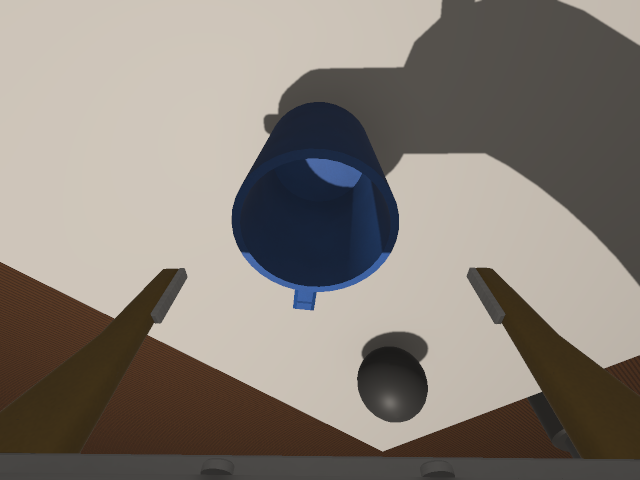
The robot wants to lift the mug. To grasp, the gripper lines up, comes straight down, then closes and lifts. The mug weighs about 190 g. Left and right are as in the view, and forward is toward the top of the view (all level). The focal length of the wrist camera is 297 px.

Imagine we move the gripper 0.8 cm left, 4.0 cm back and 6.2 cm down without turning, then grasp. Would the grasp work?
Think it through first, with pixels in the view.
Open fingertips: (229, 256) and (395, 255)
Their height above the table: 5.1 cm
Way in: clear.
The fingers overlap it by 3.0 cm from their tips.
Width at the pads: 0.9 cm
Once gripped, the pads press on it about 5° from head-on.
Weight: about 190 g
Center of mass: (316, 192), 3.8 cm horizontally from the middle of where it's gripped
The pads can hold that.
Answer: Yes

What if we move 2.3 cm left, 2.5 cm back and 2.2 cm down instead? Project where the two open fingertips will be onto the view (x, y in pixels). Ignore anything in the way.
(169, 282) and (384, 281)

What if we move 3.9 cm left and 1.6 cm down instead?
(107, 246) and (355, 245)

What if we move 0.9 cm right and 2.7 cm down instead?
(230, 232) and (464, 231)

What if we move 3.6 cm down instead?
(216, 221) and (436, 220)

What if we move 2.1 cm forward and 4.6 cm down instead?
(213, 171) and (438, 170)

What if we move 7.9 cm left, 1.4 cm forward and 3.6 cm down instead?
(32, 193) and (261, 192)

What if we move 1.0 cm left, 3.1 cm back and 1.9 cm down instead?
(197, 296) and (411, 296)
